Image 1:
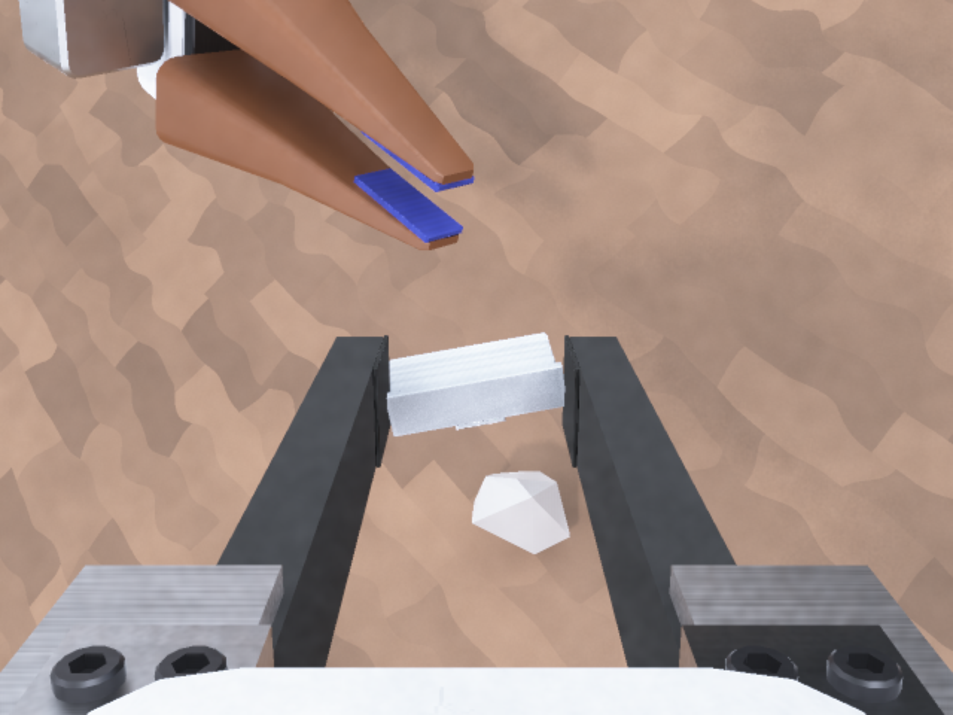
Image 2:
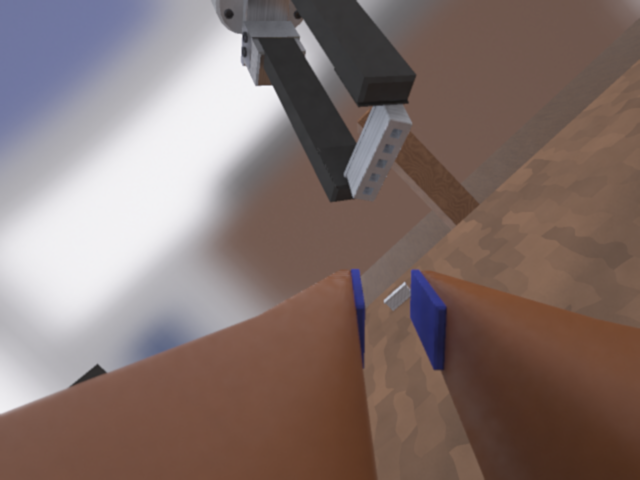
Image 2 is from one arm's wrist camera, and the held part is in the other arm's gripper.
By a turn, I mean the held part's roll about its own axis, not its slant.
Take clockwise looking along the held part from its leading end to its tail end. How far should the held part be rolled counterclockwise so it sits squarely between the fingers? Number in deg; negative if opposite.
9
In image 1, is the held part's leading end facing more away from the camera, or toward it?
away
